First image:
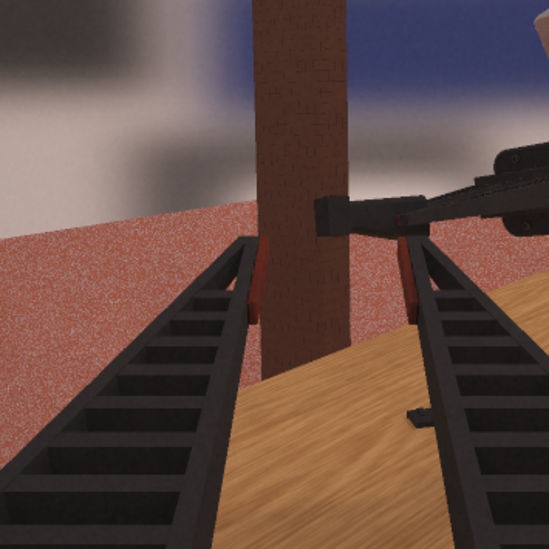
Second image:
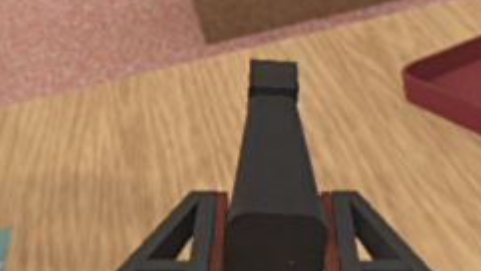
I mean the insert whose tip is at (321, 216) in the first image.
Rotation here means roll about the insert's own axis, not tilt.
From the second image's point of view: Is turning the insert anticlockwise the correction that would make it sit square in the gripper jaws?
Yes

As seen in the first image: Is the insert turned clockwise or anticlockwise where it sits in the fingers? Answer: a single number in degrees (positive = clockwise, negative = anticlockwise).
-4.3
